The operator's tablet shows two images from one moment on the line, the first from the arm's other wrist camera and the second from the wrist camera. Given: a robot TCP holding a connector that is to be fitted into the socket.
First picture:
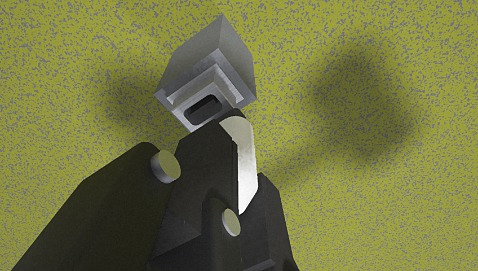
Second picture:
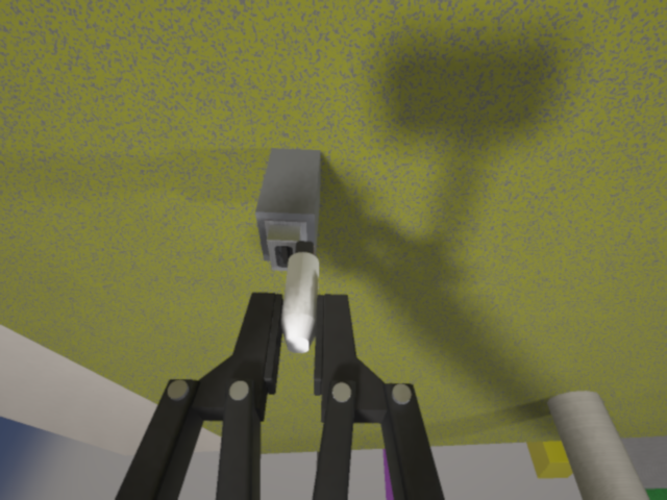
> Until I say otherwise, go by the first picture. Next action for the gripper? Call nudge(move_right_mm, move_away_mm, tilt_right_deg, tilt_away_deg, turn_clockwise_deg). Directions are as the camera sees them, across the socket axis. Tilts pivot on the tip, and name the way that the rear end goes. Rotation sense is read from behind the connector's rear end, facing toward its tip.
nudge(-8.4, -3.4, -1, -1, 0)
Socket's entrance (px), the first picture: [203, 110]
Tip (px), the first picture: [227, 122]
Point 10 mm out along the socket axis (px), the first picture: [200, 126]
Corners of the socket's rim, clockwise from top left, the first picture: [181, 112], [212, 92], [225, 108], [194, 127]
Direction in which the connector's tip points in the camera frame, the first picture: [-0.01, -0.58, 0.82]
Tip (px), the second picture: [305, 251]
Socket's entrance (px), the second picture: [284, 257]
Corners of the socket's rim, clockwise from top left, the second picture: [274, 245], [292, 246], [294, 267], [277, 267]
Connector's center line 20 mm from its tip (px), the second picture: [301, 295]
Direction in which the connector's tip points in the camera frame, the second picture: [0.00, -0.74, 0.67]
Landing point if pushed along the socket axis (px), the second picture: [305, 251]
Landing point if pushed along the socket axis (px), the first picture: [227, 122]
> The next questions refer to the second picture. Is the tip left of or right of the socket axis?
Right
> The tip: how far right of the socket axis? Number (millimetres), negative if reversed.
7.6
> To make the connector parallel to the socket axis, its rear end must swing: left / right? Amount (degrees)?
1.1° left
